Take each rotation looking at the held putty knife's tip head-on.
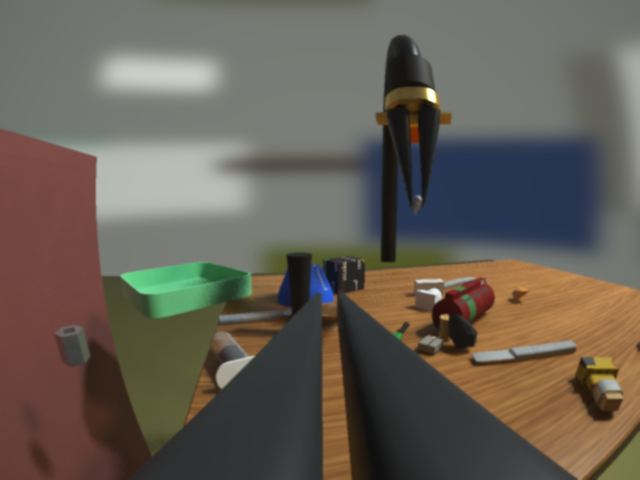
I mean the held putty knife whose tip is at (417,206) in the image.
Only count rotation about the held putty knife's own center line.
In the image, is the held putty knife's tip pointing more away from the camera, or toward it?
toward
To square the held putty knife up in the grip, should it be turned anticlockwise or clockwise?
anticlockwise
